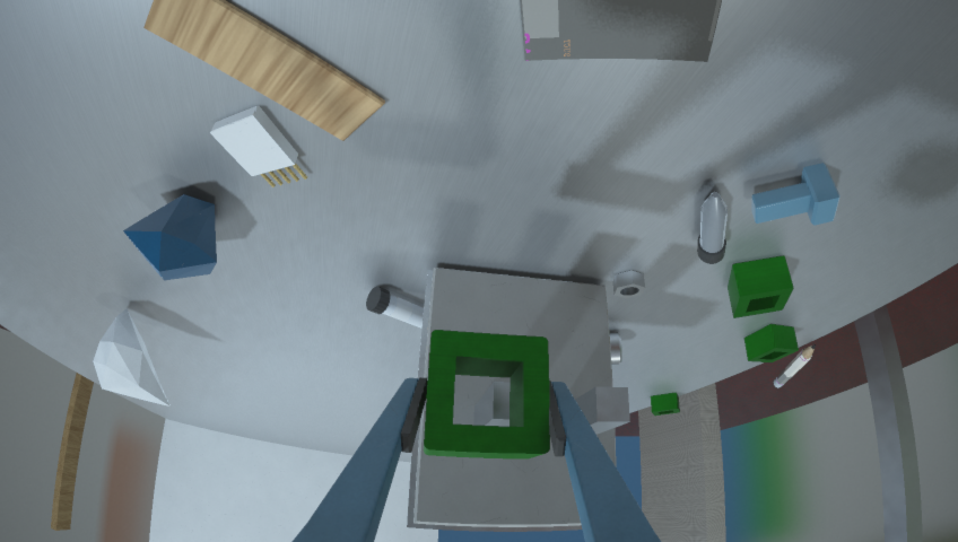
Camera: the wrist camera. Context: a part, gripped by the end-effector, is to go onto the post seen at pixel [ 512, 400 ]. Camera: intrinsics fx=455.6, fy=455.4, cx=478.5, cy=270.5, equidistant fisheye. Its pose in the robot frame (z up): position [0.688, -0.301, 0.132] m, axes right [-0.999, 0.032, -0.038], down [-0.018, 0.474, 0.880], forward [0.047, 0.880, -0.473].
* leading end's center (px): (479, 405)
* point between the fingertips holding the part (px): (484, 387)
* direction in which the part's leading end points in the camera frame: [-0.12, 0.46, 0.88]
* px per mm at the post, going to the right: 3.4
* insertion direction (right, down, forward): [-0.15, 0.46, 0.87]
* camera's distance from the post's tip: 13.3 cm
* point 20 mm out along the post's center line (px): (530, 384)
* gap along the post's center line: 17.0 mm
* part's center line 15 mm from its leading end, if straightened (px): (490, 392)
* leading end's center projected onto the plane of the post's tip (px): (470, 416)
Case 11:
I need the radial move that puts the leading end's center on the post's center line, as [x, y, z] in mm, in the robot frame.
[-11.7, 2.2, -5.3]
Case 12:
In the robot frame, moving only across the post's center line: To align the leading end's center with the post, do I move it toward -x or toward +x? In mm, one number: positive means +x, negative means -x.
-11.7
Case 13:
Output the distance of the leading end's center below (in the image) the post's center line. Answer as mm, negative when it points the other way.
4.8
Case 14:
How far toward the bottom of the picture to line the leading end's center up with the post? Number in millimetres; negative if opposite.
-4.8
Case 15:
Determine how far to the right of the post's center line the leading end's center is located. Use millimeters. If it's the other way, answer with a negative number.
-12.1
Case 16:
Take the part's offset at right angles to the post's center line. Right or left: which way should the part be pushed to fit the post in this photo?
It should be pushed to the right.
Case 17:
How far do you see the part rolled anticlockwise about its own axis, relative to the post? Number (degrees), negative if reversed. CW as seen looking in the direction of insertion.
1
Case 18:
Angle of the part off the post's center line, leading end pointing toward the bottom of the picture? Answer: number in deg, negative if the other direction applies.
0
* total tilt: 2°
